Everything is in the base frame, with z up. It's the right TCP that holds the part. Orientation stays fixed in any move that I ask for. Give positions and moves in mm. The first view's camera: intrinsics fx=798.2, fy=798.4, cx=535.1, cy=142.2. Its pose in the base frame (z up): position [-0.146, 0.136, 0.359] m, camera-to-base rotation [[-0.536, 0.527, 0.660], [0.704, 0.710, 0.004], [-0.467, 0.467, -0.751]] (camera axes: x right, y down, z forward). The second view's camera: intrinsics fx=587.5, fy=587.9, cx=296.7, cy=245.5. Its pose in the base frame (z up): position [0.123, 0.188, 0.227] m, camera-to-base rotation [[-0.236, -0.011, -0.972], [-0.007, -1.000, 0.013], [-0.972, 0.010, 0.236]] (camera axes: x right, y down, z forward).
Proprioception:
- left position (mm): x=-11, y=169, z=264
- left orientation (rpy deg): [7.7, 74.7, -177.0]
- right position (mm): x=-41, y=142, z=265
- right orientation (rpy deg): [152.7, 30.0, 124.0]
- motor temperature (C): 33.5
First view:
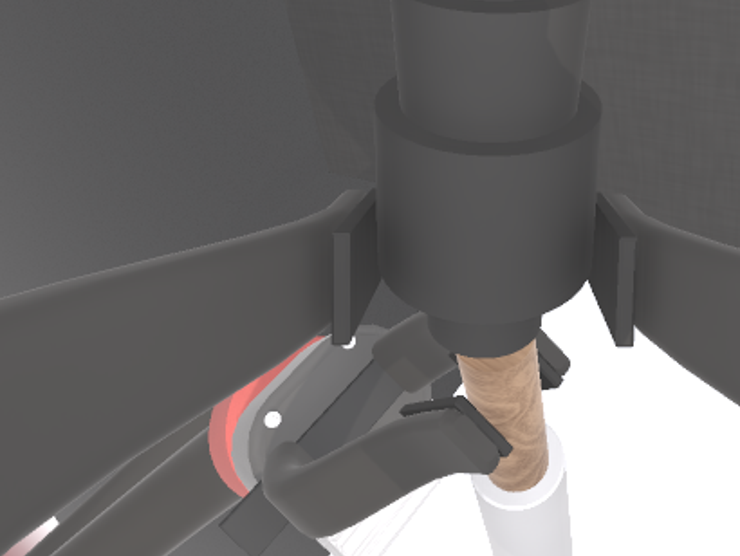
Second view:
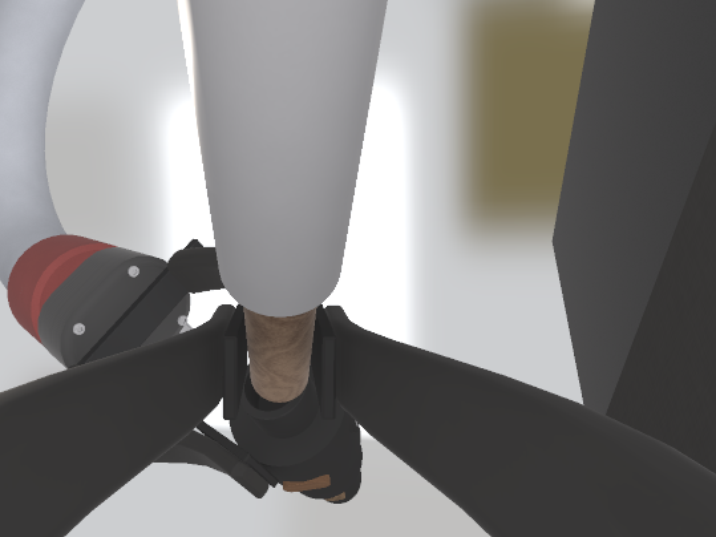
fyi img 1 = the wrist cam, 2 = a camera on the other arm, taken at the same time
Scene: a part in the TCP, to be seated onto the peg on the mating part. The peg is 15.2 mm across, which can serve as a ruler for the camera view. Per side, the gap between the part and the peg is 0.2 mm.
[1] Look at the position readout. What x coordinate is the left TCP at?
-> -11
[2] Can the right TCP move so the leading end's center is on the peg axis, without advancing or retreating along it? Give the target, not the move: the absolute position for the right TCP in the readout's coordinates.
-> x=-41, y=141, z=263
